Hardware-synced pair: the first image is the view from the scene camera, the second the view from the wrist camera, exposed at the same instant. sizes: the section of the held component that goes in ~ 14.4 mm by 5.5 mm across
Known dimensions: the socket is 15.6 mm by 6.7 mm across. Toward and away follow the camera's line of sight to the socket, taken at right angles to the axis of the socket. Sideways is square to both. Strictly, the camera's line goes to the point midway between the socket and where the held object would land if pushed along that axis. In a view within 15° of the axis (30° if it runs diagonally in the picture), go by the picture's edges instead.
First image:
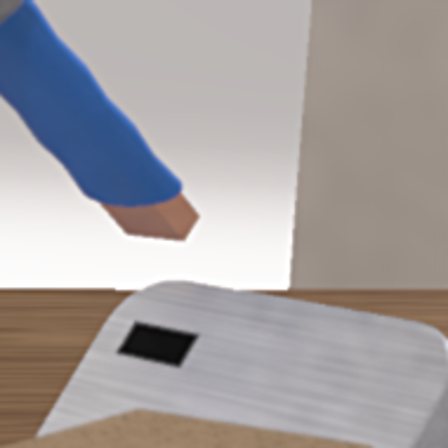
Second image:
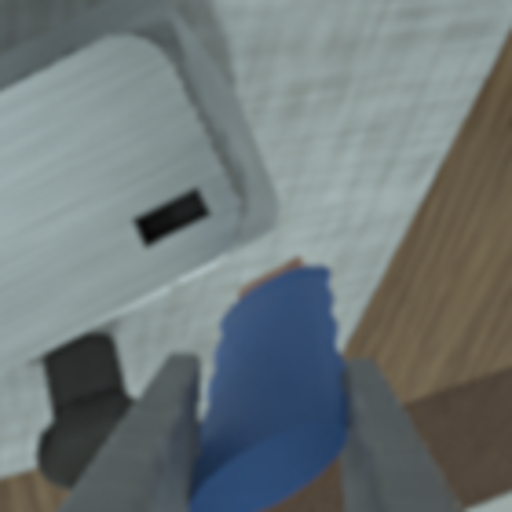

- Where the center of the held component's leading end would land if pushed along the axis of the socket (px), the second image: (276, 281)
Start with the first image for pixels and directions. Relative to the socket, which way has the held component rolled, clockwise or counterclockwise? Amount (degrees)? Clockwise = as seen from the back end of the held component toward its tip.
Counterclockwise, 2°
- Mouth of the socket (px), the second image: (171, 217)
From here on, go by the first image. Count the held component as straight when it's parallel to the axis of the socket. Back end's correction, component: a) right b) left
b
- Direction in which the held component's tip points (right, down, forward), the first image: [0.61, 0.52, 0.59]
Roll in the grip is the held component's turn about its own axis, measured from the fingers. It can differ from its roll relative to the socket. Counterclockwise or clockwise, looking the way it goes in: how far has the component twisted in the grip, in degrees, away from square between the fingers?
counterclockwise, 30 degrees
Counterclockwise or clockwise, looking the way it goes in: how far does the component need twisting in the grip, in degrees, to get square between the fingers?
clockwise, 30 degrees
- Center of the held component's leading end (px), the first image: (164, 226)
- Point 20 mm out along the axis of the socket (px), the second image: (154, 240)
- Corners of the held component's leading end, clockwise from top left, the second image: (241, 286), (298, 255), (310, 277), (253, 309)
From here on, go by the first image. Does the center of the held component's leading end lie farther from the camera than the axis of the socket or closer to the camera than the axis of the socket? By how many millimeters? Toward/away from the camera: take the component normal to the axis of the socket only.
Farther, 21.5 mm
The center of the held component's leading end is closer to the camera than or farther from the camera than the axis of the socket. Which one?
Farther
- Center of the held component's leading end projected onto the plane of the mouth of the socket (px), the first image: (164, 228)
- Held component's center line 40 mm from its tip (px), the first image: (35, 73)
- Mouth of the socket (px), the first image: (157, 344)
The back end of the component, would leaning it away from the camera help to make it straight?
No
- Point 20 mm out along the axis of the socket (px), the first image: (90, 275)
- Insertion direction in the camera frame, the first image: [0.62, 0.48, 0.61]
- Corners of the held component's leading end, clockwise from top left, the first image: (144, 212), (199, 217), (184, 242), (129, 235)
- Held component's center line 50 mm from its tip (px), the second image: (271, 385)
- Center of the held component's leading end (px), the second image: (276, 282)
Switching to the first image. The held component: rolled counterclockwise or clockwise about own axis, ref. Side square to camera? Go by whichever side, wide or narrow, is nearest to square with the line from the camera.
Counterclockwise
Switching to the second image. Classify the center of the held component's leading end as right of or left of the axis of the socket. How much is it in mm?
Right, 25.5 mm
